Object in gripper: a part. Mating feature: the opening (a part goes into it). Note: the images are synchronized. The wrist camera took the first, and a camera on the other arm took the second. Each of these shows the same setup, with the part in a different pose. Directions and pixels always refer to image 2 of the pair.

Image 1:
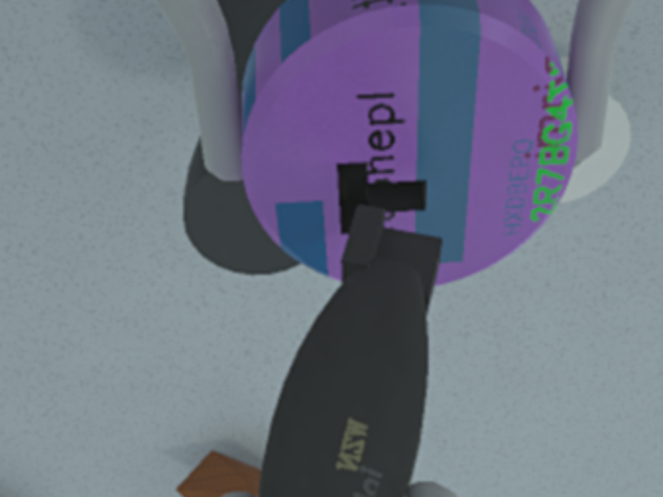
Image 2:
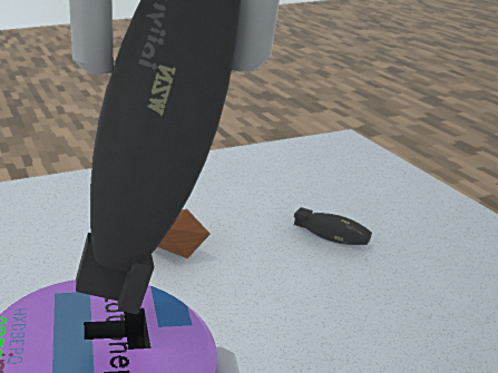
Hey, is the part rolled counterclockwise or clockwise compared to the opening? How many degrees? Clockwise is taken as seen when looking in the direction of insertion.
clockwise, 2°
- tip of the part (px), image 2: (105, 292)
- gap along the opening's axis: 9.3 mm

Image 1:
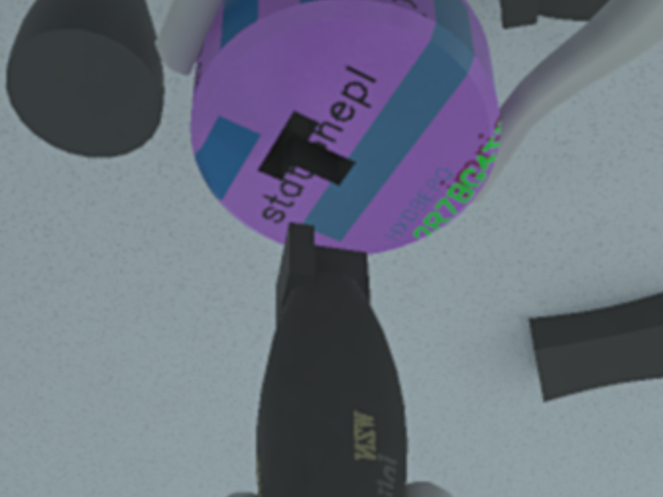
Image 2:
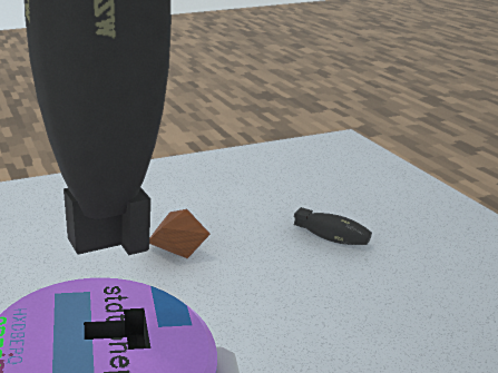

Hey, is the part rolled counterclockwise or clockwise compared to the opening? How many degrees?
counterclockwise, 18°
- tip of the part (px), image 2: (104, 241)
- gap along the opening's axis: 21.8 mm

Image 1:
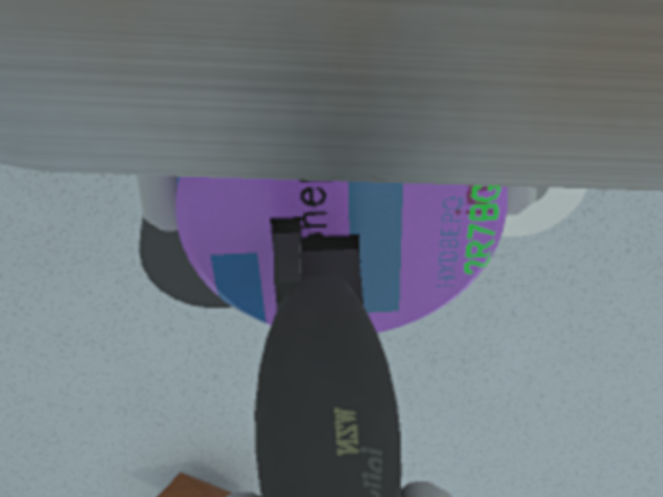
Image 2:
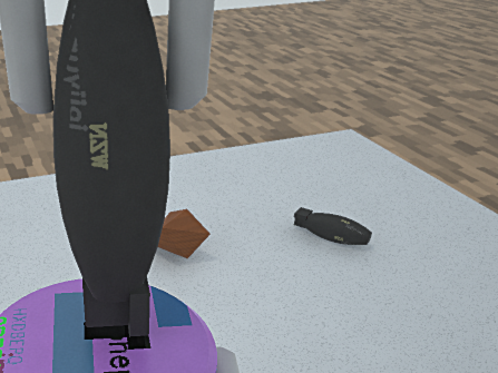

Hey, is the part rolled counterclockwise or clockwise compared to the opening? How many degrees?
0°
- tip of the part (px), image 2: (115, 318)
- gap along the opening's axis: 2.9 mm

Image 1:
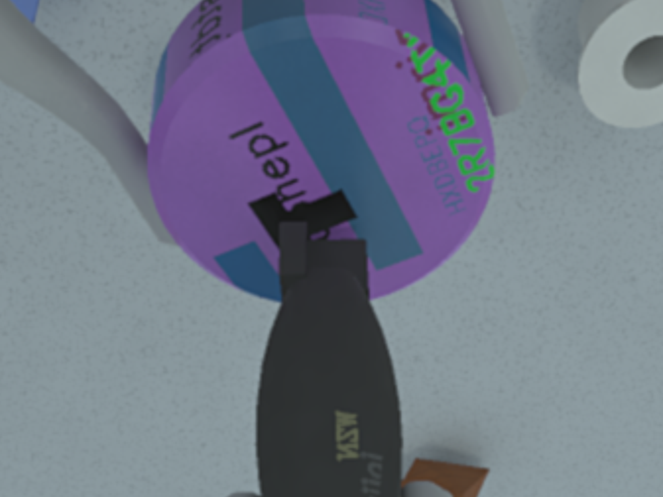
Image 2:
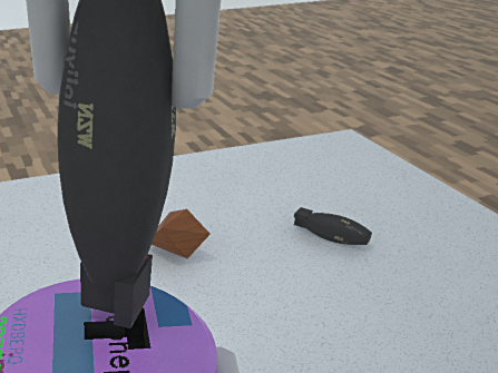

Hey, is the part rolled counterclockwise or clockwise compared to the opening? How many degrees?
clockwise, 23°
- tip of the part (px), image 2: (112, 306)
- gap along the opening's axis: 2.8 mm

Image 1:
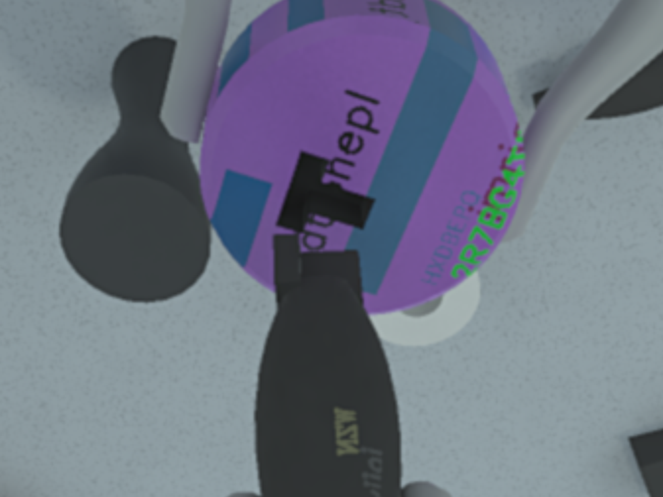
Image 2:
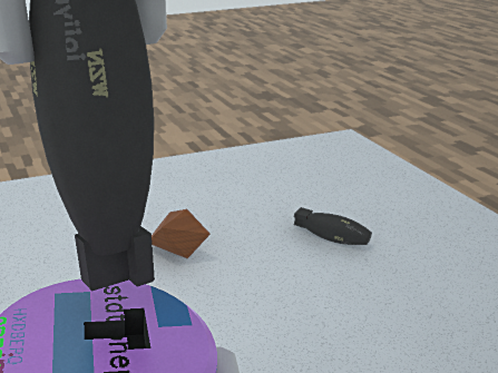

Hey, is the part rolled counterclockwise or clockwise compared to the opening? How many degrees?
counterclockwise, 21°
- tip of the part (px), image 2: (114, 278)
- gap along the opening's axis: 9.1 mm

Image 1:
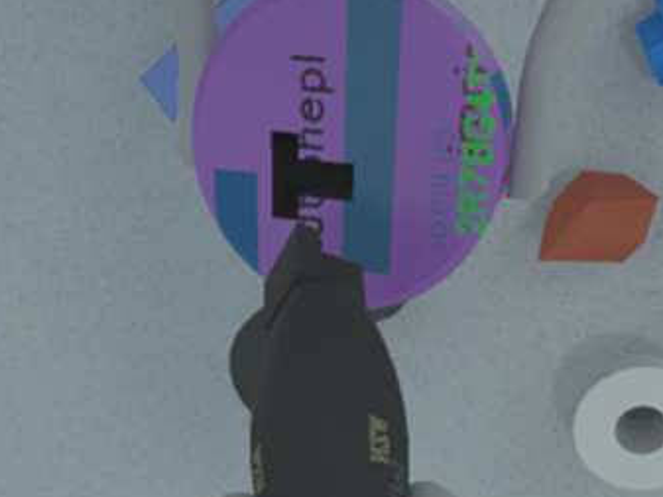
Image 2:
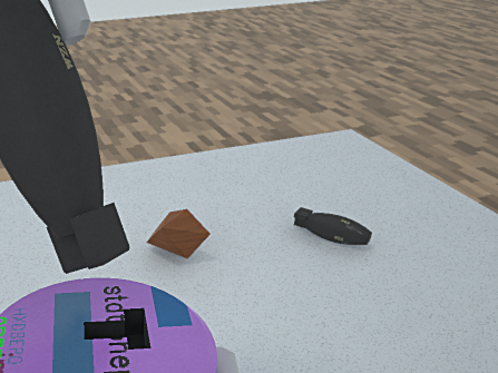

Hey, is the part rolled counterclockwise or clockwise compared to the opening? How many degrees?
clockwise, 27°
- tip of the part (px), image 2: (93, 264)
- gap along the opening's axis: 9.8 mm
